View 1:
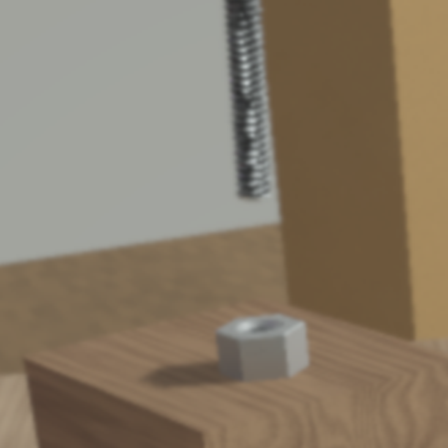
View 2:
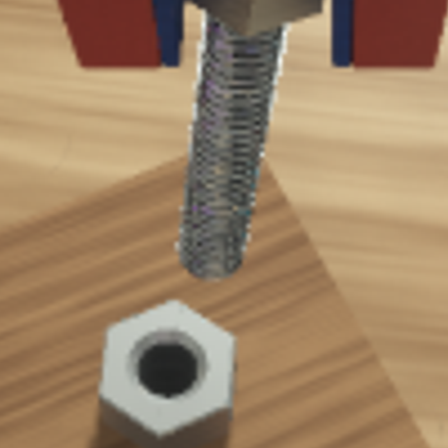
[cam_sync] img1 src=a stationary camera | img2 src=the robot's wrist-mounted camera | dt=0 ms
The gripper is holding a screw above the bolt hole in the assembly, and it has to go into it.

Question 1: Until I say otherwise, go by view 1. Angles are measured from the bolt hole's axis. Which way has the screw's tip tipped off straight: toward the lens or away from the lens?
Away from the lens, by 5.1°.
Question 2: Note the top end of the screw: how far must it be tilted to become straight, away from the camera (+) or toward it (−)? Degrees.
5.1°
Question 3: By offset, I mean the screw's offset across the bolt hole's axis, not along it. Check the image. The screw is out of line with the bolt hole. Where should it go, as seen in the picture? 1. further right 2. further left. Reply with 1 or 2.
2
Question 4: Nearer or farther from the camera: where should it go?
farther
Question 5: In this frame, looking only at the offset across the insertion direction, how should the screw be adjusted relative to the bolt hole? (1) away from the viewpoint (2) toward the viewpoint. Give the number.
1
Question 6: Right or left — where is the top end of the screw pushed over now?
It is pushed over to the right.
